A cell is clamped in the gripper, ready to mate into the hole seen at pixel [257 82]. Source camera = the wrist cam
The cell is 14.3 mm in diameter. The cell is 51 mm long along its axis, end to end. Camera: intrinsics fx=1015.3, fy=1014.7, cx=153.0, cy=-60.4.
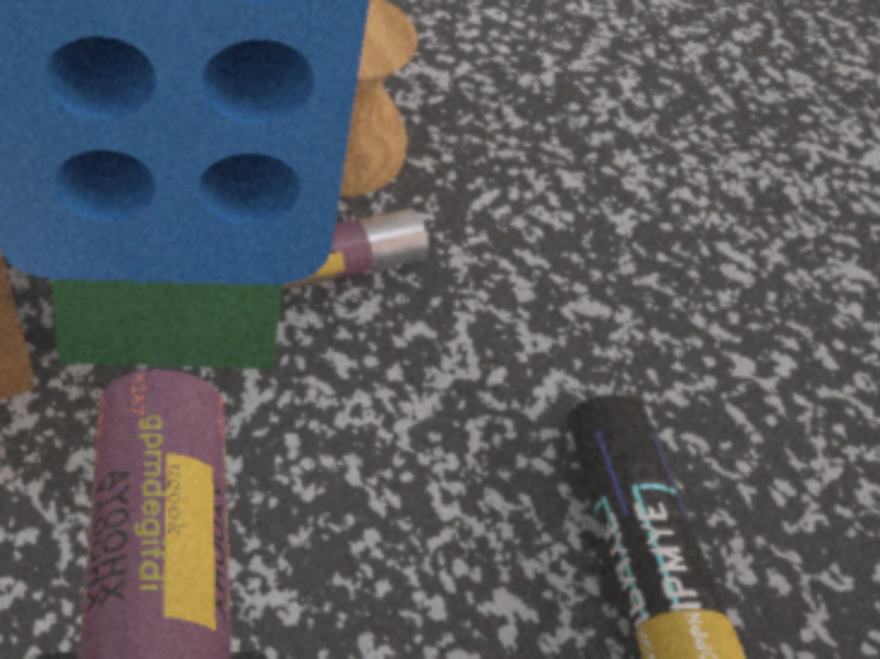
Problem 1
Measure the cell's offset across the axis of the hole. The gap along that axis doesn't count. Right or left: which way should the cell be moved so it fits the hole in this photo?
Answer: right
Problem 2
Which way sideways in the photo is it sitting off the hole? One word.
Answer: left
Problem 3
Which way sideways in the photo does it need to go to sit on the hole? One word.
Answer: right
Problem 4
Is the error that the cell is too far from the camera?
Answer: Yes
